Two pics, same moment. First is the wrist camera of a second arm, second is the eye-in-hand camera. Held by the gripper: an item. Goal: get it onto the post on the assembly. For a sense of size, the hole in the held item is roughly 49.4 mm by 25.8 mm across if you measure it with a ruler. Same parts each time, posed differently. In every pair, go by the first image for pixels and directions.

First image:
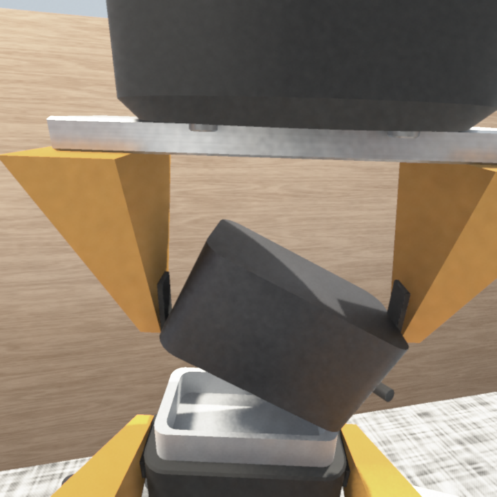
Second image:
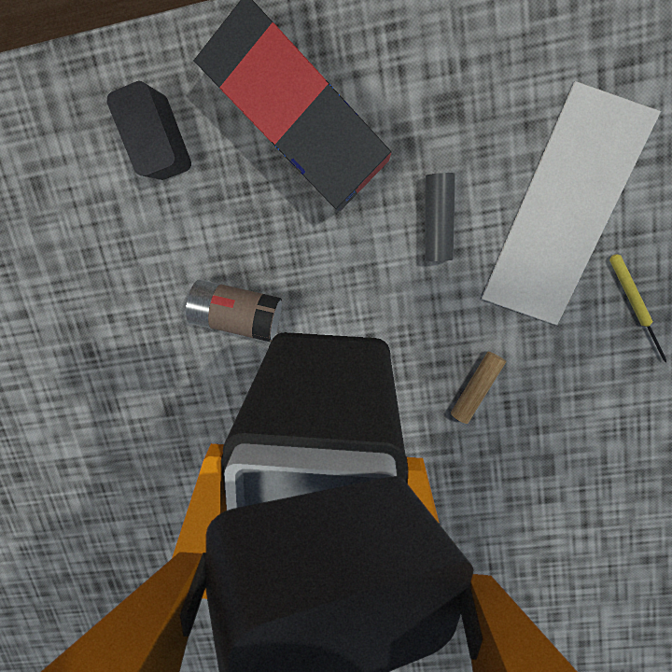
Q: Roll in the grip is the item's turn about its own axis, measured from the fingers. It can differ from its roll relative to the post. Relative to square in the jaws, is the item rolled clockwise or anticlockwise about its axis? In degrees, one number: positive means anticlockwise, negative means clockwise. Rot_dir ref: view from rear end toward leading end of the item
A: -4

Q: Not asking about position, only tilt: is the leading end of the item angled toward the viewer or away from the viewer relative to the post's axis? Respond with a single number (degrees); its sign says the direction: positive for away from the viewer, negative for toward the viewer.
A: 0

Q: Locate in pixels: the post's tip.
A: (246, 399)

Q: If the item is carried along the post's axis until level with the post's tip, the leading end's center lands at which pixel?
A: (253, 394)

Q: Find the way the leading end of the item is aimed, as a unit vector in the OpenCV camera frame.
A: [-0.46, 0.83, 0.32]

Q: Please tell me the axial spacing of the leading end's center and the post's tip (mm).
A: 13.5 mm

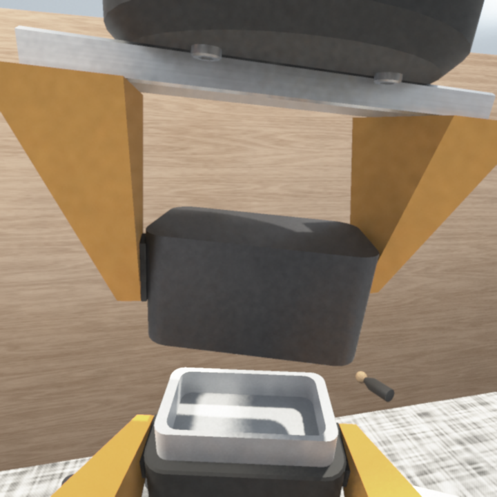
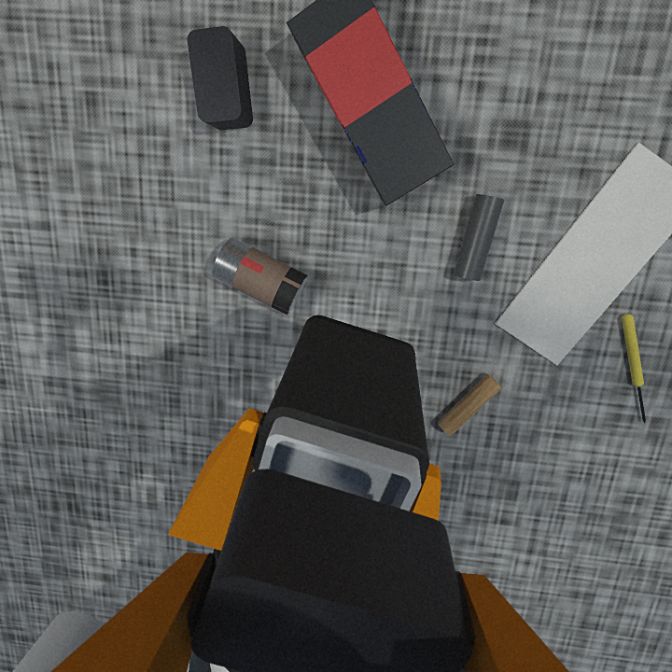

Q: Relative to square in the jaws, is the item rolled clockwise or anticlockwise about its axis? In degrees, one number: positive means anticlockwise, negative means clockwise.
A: -17

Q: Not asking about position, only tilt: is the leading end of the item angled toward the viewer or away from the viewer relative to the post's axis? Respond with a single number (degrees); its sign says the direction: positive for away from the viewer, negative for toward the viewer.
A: 0

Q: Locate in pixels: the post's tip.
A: (246, 399)

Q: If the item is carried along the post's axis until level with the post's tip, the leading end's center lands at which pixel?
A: (249, 386)

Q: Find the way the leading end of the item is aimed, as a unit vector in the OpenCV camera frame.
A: [-0.09, 0.94, 0.34]

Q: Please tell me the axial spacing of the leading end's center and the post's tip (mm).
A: 22.4 mm

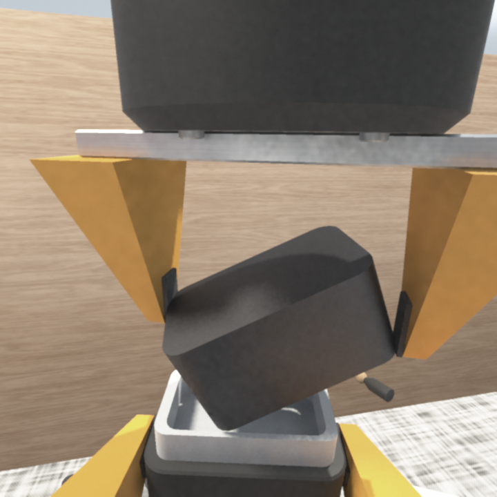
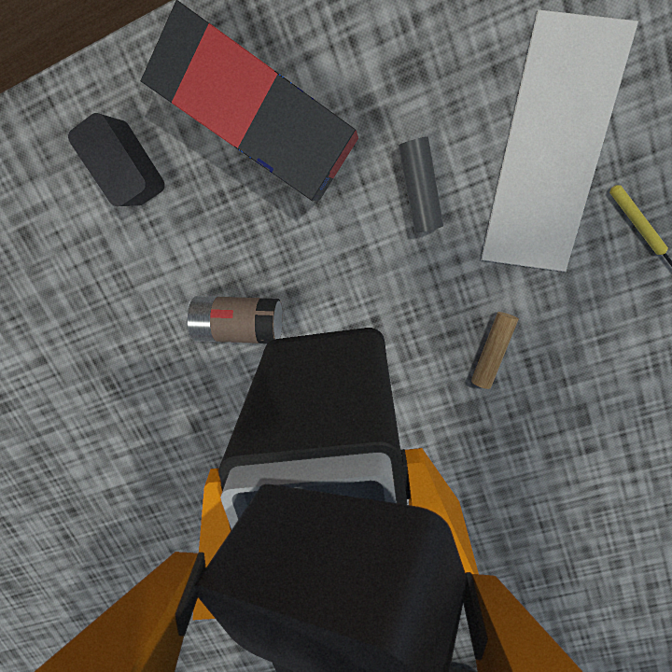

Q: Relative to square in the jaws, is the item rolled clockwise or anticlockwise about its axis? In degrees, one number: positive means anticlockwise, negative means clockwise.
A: 23

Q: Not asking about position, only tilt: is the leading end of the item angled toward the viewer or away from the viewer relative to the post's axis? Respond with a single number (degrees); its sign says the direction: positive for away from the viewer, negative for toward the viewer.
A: 10

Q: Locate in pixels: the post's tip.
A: (246, 399)

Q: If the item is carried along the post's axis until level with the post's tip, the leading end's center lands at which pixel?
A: (290, 388)

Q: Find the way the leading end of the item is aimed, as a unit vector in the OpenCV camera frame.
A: [0.38, 0.83, 0.42]

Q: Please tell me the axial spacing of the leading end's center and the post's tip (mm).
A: 11.6 mm

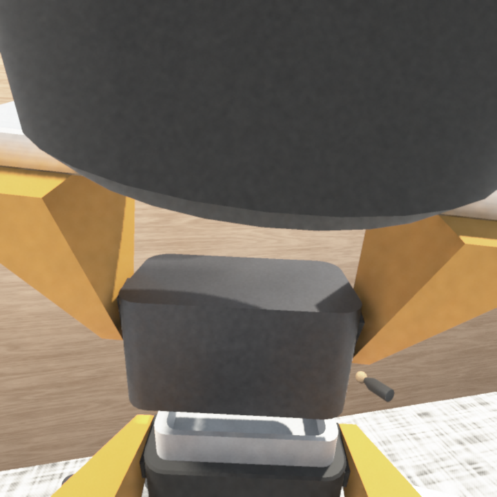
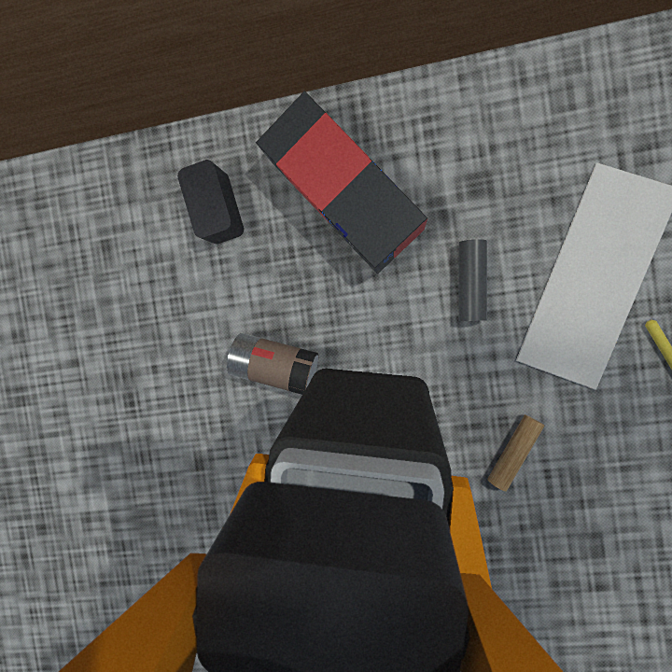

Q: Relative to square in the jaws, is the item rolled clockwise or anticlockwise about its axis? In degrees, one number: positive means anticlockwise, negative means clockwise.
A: -1

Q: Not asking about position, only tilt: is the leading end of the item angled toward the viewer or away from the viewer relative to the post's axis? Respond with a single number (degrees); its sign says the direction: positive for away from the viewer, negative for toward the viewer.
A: -1

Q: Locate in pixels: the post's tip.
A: (246, 399)

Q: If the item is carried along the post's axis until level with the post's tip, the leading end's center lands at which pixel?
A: (237, 404)

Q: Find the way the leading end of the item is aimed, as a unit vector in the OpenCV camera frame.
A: [-0.04, 0.94, 0.33]

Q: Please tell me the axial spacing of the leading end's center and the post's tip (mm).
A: 11.3 mm

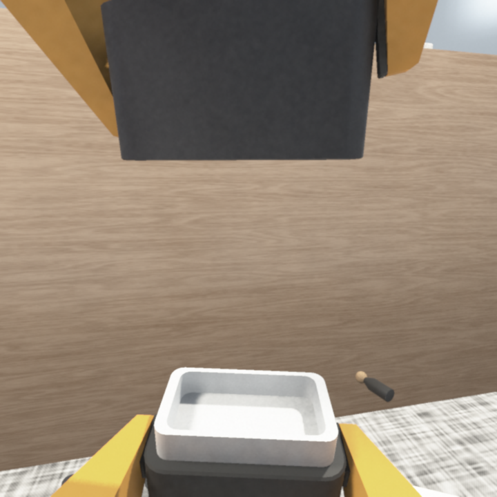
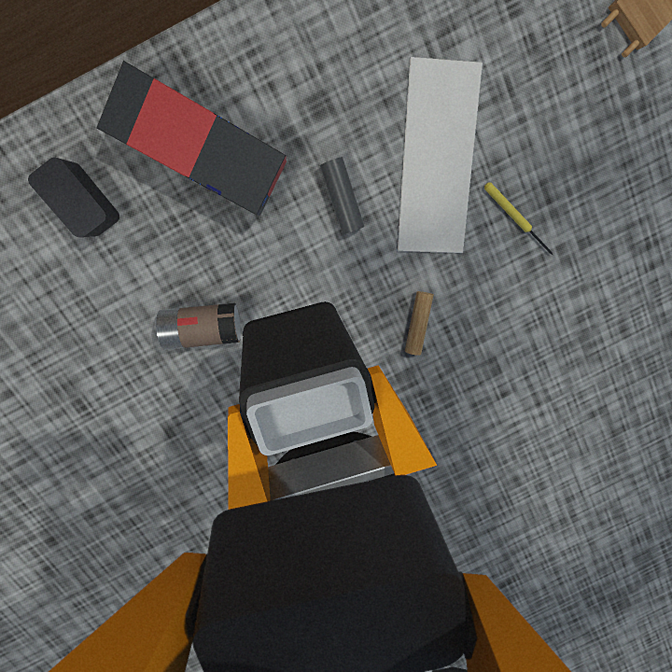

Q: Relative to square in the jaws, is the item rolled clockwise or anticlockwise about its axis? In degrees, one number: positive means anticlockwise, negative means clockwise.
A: 11

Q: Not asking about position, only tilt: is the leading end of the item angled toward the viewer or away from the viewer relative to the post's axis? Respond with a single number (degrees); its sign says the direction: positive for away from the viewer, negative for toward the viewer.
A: 0

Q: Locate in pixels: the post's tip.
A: (246, 399)

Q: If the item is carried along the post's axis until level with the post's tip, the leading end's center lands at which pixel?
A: (238, 377)

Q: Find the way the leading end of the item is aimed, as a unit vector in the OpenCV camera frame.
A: [0.01, 0.94, 0.33]

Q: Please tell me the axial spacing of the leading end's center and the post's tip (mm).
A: 67.8 mm

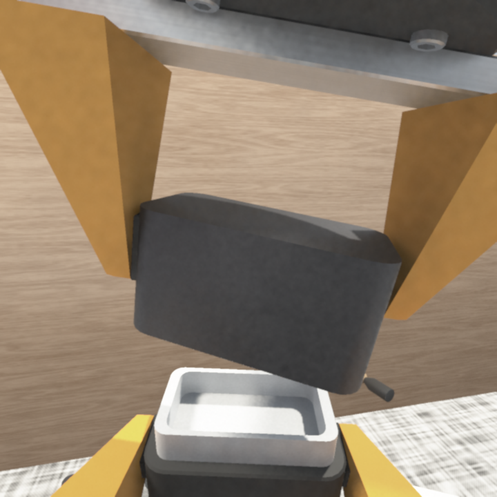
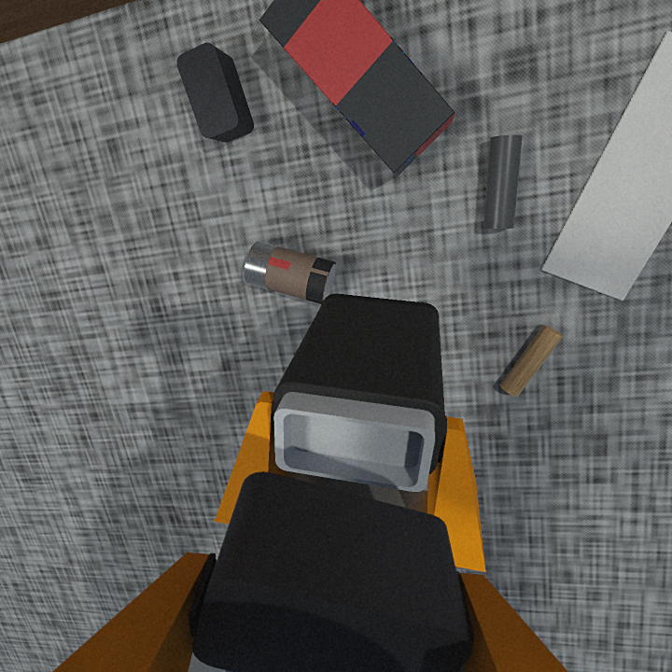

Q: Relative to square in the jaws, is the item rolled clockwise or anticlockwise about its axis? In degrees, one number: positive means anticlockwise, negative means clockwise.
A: -14

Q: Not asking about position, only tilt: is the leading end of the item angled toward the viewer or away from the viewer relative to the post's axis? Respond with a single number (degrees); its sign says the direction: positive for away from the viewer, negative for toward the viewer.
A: -2

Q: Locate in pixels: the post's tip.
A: (246, 399)

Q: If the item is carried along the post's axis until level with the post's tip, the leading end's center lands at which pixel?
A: (247, 411)

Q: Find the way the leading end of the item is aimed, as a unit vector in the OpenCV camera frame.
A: [-0.16, 0.94, 0.31]

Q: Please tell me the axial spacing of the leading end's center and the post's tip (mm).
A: 26.9 mm
